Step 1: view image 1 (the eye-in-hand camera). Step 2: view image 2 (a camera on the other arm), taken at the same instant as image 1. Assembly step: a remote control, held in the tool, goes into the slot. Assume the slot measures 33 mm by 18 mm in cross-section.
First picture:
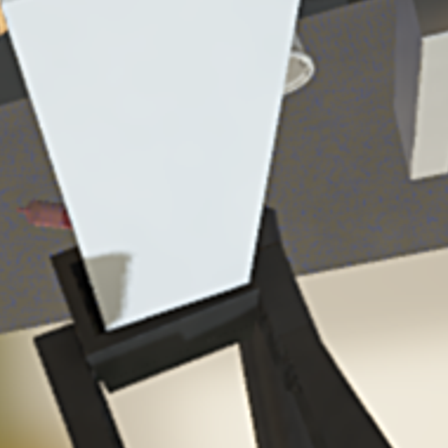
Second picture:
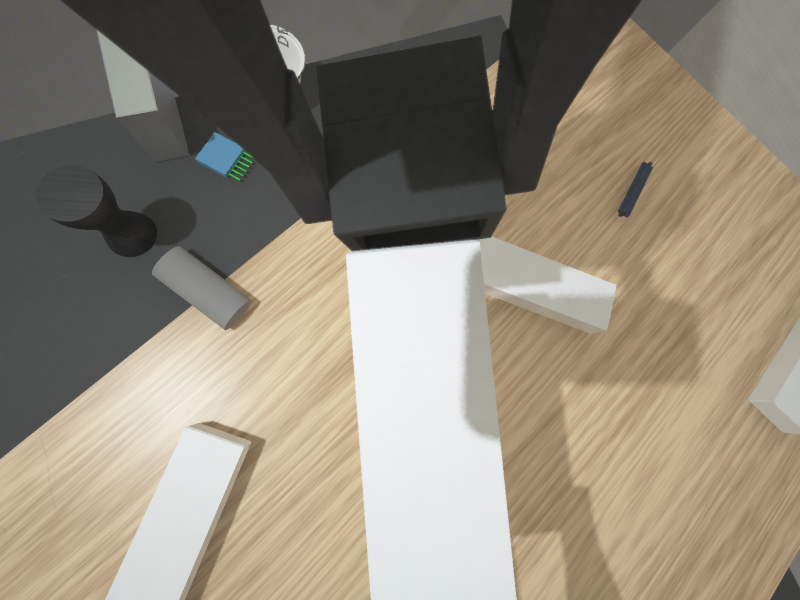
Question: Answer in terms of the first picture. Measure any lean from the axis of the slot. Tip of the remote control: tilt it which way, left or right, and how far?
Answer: 2° to the right

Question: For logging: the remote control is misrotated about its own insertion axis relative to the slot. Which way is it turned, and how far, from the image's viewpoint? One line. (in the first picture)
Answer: clockwise 2 degrees

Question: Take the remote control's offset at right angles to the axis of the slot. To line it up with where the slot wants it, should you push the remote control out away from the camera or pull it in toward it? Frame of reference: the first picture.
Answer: Push out

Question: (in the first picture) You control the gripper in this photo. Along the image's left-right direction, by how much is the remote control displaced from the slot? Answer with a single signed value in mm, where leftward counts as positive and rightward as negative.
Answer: -2.9 mm

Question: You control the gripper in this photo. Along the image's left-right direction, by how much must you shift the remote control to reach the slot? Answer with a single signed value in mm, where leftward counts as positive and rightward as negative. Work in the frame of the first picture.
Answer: +2.9 mm

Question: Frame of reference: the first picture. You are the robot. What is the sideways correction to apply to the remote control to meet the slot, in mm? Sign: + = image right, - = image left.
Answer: -2.9 mm
